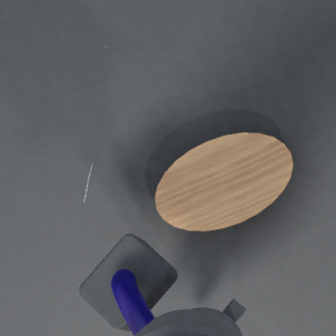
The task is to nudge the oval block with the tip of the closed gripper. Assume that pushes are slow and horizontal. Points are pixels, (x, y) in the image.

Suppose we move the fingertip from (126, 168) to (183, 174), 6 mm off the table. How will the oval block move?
It slides along with almost no turn.
